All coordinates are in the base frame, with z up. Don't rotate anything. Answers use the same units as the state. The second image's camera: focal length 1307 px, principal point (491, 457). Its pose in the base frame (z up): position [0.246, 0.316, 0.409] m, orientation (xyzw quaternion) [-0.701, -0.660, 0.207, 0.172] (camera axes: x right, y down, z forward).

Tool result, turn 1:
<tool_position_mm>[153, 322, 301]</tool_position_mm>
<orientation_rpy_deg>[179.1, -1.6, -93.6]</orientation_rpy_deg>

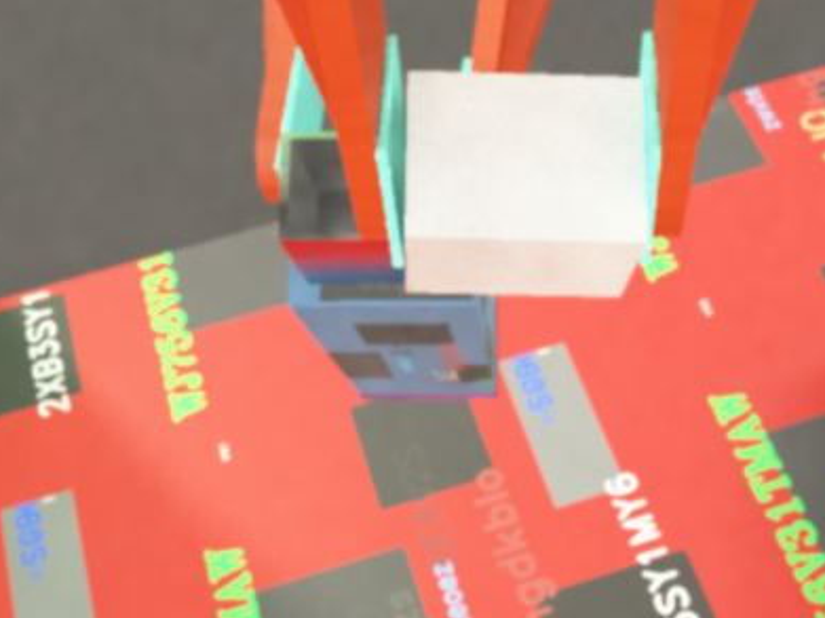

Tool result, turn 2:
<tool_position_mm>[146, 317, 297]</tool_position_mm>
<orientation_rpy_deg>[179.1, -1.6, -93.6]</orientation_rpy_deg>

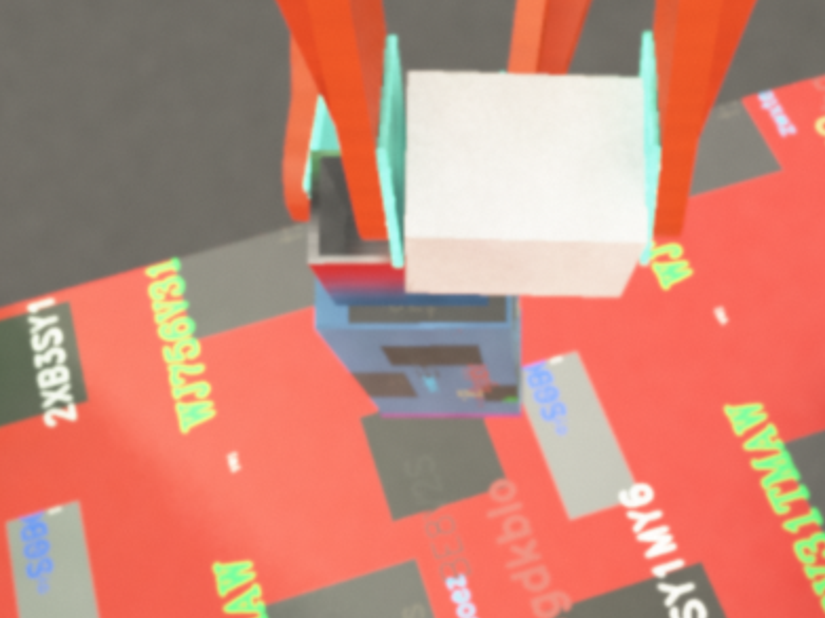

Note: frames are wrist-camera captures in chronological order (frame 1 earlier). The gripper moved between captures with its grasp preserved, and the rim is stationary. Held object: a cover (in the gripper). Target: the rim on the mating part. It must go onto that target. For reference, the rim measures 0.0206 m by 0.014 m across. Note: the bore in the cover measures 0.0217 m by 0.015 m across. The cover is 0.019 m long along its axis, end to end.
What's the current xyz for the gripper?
[146, 317, 297]

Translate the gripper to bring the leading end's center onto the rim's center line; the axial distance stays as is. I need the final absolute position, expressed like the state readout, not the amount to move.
[142, 303, 299]

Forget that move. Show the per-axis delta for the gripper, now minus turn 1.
[-7, -5, -4]
